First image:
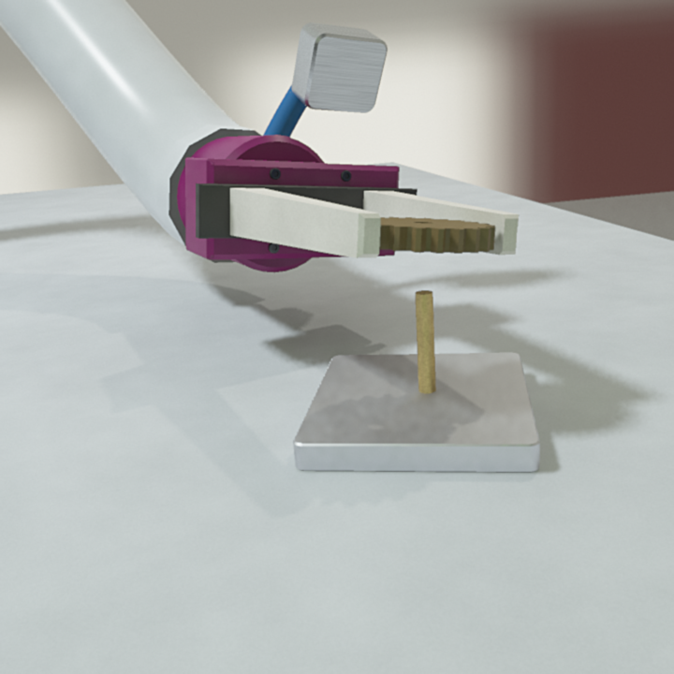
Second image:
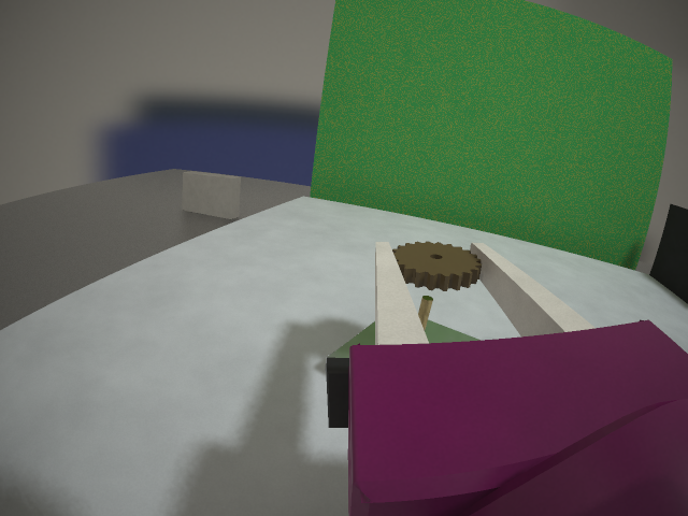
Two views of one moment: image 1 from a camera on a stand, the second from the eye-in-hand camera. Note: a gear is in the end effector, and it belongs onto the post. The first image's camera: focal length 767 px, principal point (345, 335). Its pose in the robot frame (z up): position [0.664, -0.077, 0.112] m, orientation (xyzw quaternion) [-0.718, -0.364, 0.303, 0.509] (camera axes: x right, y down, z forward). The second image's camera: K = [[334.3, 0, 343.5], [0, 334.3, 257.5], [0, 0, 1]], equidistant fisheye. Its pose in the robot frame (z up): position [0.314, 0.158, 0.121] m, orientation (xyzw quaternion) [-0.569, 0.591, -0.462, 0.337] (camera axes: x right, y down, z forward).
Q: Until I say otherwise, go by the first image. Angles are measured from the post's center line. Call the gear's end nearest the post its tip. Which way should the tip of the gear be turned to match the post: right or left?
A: Right
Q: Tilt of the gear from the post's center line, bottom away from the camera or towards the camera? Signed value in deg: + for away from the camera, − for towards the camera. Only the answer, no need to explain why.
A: -5
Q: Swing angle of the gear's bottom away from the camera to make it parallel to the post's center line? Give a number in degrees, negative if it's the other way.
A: 5
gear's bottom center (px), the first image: (422, 245)
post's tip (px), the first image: (423, 292)
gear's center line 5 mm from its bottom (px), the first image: (423, 230)
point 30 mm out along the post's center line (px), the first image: (420, 204)
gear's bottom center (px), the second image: (434, 270)
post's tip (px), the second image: (427, 297)
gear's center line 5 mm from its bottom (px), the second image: (435, 261)
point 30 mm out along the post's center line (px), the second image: (440, 245)
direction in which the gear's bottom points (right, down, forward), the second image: [0.00, 0.93, 0.37]
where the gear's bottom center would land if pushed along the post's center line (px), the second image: (427, 298)
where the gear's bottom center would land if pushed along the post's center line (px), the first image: (423, 292)
